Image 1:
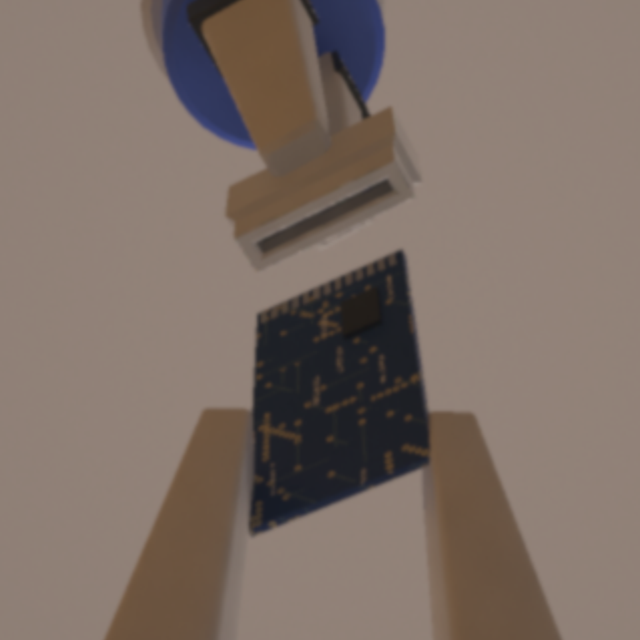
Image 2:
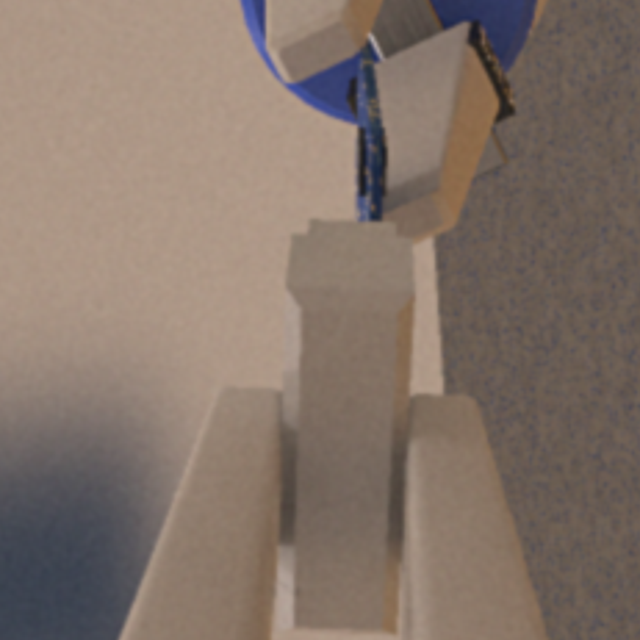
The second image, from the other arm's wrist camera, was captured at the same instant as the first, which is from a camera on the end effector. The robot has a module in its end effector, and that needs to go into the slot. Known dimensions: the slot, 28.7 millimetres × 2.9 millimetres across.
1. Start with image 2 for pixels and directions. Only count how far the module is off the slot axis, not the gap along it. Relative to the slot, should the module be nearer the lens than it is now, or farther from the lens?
Farther
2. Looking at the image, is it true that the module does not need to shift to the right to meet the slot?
Yes
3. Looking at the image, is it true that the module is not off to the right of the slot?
No
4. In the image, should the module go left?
Yes
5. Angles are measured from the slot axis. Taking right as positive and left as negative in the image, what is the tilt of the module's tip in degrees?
2°
